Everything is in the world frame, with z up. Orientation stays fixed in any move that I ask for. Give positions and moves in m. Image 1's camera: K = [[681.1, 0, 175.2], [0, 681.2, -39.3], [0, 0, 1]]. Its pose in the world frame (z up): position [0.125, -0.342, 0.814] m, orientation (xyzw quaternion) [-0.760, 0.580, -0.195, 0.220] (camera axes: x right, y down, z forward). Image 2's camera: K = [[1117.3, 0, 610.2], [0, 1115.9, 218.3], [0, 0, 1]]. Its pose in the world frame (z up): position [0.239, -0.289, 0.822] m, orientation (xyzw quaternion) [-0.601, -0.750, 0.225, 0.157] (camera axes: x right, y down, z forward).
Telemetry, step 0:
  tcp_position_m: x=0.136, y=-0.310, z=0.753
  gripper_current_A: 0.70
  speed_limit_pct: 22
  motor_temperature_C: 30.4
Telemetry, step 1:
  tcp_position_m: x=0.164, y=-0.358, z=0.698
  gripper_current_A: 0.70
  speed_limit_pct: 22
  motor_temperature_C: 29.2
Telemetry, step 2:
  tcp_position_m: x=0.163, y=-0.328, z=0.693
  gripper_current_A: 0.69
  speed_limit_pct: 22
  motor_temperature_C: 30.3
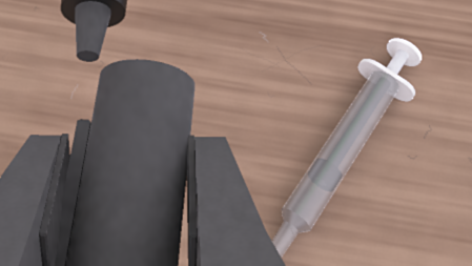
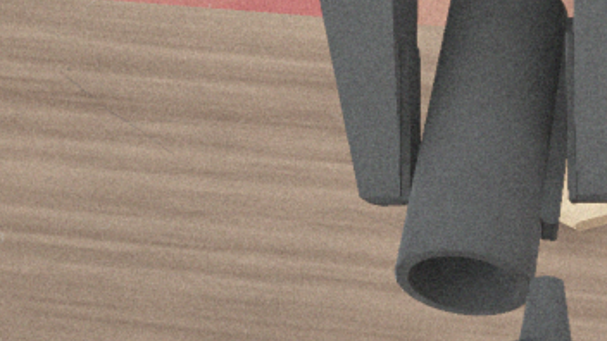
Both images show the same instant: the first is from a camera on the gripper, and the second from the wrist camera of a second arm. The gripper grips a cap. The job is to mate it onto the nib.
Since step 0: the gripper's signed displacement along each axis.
x=0.027, y=-0.018, z=-0.060
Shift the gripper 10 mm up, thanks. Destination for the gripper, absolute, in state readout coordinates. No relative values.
x=0.163, y=-0.328, z=0.703
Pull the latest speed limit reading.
22%
